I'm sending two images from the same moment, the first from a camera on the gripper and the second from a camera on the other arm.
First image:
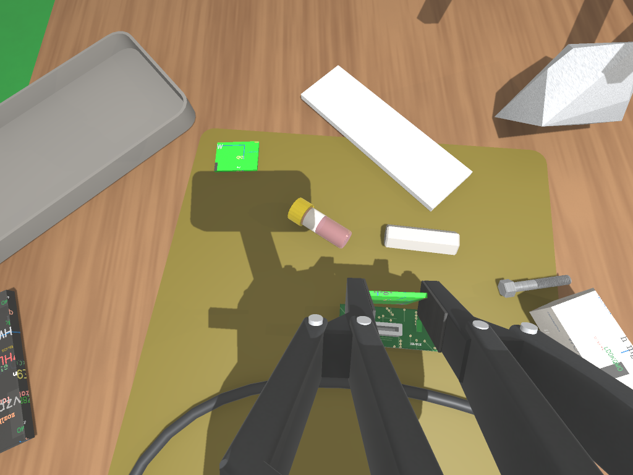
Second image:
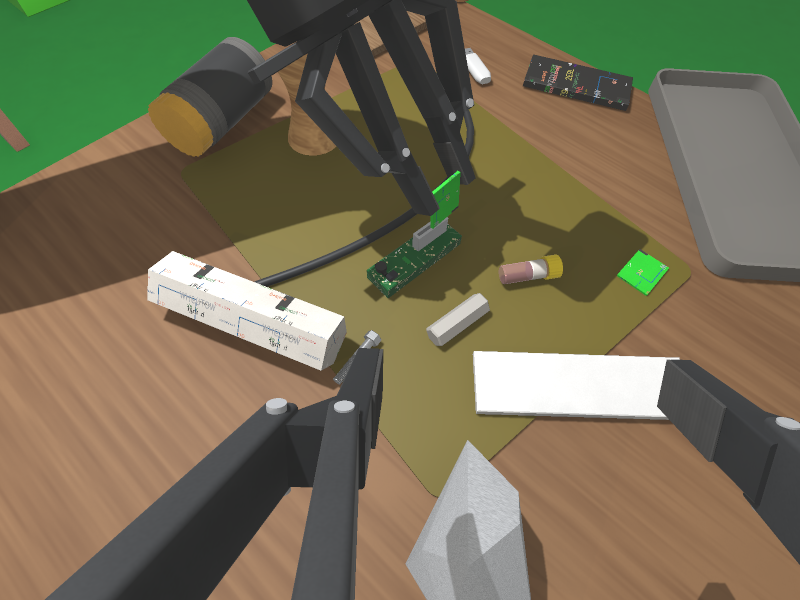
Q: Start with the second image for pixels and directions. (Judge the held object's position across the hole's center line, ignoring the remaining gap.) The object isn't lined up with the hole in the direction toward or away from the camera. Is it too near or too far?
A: Too near
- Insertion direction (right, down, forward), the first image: [0.08, 0.32, 0.95]
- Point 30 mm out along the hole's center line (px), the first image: [382, 322]
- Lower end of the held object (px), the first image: [381, 301]
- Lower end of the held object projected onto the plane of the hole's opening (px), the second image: [441, 236]
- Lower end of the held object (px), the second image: [444, 217]
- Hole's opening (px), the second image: [430, 225]
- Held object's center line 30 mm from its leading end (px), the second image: [445, 185]
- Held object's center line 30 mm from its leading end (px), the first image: [396, 294]
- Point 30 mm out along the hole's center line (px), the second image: [434, 195]

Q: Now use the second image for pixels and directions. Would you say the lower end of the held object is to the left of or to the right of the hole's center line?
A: Right

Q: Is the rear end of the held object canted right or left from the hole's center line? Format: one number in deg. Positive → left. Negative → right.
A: 5

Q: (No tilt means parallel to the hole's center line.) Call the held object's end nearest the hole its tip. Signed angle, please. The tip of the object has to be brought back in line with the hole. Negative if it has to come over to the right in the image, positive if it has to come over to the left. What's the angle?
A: 5°
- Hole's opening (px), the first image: [375, 327]

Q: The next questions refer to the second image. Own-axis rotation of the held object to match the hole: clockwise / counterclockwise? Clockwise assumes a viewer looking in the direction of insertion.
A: Clockwise

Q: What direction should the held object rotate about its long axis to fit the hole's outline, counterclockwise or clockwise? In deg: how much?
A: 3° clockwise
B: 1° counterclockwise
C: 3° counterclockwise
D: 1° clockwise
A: A
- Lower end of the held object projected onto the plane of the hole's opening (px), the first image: [377, 306]
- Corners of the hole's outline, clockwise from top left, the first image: [352, 323], [398, 327], [398, 331], [352, 328]
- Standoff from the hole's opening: 19.7 mm
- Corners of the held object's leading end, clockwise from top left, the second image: [430, 227], [456, 205], [458, 207], [433, 229]
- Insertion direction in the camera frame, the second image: [-0.03, 0.51, 0.86]

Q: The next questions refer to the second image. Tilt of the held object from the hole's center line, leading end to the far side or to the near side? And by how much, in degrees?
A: Far side, 2°

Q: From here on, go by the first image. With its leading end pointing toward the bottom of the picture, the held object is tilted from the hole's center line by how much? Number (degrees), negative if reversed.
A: -3

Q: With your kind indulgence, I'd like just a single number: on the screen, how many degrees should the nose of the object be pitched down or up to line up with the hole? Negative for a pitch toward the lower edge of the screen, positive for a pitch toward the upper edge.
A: -3°

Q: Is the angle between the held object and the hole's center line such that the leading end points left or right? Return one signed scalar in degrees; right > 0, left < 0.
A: -5

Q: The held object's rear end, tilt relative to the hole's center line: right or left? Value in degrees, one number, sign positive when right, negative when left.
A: 5
